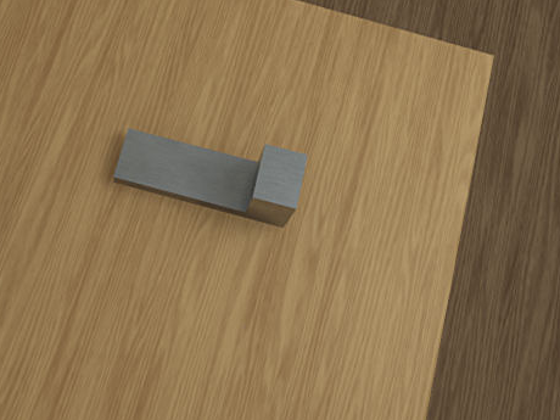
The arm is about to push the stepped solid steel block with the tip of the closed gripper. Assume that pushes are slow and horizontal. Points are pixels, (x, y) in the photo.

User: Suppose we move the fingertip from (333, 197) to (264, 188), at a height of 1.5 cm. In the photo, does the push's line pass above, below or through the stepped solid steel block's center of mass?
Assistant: Through it

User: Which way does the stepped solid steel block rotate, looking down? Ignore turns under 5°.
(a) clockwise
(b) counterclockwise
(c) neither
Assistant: c
